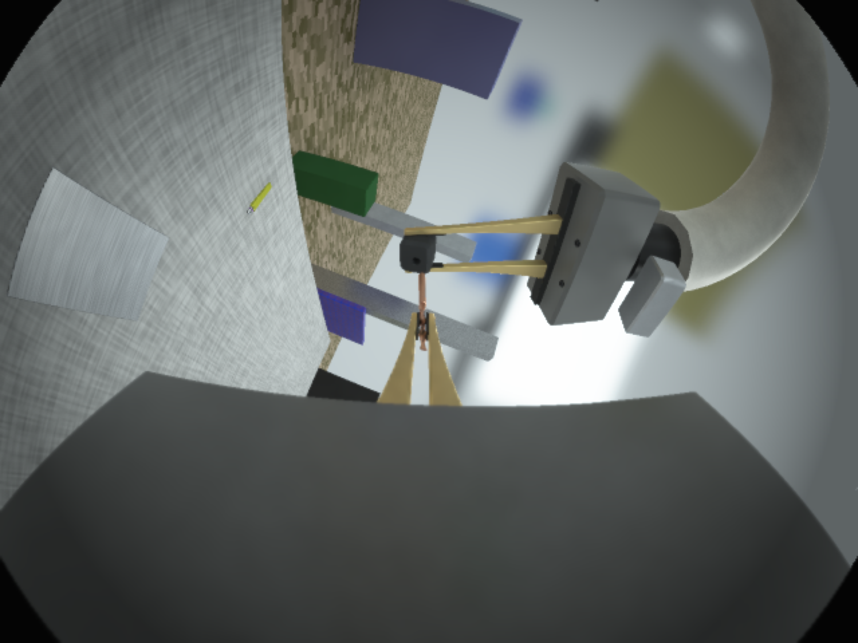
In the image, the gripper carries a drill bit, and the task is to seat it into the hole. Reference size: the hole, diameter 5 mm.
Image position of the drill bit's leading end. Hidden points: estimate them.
(421, 274)
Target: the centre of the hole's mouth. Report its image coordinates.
(415, 261)
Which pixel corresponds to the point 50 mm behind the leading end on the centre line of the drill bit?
(423, 347)
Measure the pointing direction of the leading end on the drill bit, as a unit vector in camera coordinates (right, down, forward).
[-0.03, -0.76, 0.65]
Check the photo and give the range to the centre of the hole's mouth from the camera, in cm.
18.4 cm
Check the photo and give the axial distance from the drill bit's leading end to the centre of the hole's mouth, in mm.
12 mm
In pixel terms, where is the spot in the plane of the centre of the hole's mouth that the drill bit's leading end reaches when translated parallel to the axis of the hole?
(426, 263)
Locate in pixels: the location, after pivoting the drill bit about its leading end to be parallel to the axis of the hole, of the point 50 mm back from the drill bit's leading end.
(396, 340)
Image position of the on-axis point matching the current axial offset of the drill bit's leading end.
(410, 273)
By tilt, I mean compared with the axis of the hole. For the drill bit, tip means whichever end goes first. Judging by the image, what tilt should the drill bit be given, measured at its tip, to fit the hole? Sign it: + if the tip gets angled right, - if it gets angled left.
15°
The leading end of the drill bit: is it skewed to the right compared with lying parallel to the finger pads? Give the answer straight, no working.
No
